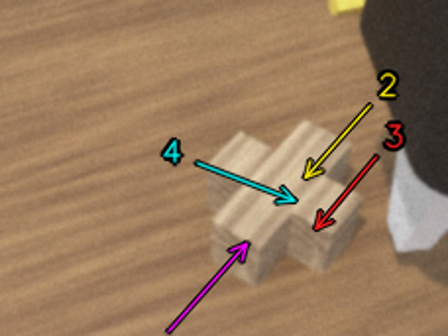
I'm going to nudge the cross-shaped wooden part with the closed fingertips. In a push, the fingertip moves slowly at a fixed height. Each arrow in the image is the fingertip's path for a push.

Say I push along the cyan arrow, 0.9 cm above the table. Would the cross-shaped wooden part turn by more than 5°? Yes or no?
Yes
